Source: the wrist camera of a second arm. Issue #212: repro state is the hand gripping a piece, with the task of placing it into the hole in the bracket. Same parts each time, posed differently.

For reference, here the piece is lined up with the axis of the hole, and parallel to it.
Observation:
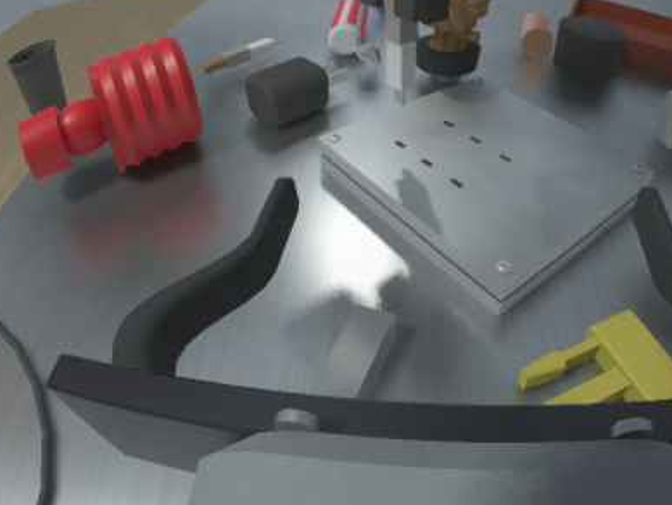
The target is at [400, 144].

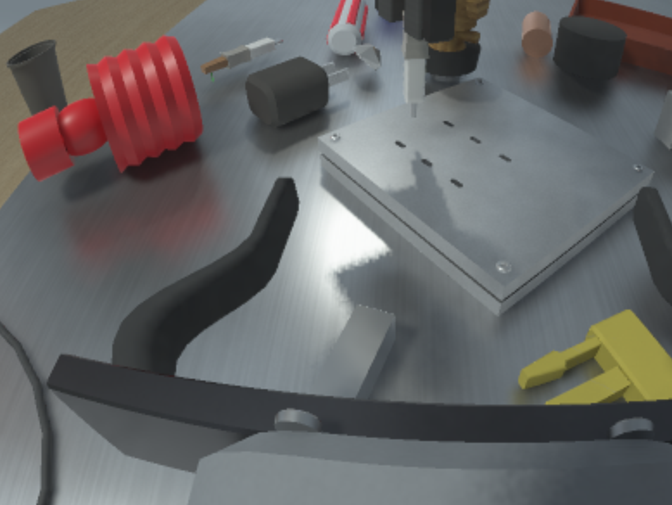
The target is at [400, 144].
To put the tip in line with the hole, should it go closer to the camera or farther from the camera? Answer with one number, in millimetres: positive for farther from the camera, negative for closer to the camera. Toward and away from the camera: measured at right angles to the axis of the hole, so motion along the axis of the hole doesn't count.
-3.8
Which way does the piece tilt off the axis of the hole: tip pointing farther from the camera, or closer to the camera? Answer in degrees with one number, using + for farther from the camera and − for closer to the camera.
0
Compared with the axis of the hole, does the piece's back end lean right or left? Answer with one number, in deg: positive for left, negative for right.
0
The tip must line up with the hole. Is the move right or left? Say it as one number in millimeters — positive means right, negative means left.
-5.1

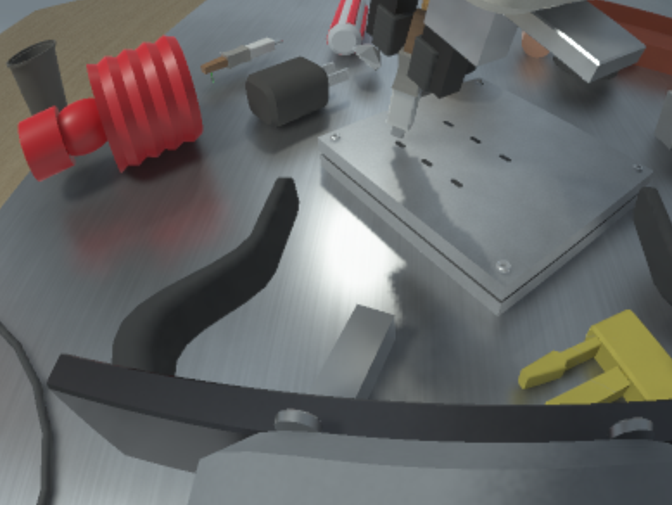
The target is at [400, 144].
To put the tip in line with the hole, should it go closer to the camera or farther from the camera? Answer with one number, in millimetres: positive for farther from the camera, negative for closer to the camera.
-1.2
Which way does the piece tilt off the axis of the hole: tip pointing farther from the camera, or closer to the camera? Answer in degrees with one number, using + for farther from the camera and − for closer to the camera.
13
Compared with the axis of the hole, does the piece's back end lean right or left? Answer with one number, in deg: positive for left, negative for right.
-9
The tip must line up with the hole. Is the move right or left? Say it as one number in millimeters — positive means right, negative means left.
1.2

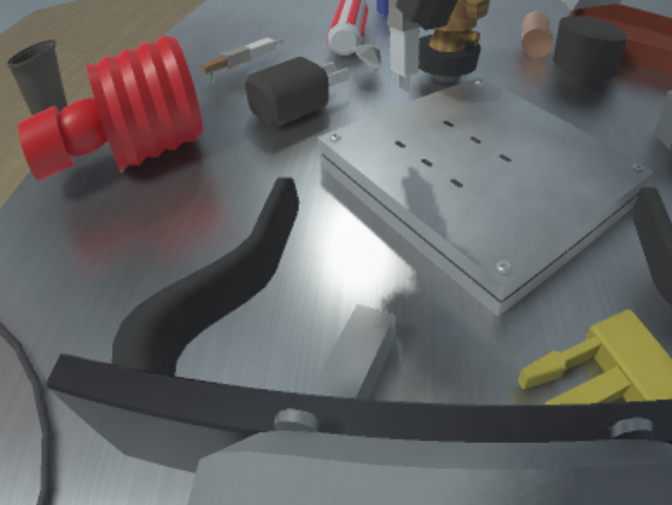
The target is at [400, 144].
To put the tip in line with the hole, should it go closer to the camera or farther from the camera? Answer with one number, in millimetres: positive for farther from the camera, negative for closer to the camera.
-4.7
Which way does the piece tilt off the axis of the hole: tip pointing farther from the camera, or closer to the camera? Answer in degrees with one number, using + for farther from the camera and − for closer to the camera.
1
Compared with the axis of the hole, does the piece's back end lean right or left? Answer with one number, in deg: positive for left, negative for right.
1
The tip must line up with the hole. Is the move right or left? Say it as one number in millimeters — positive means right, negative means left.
-1.6
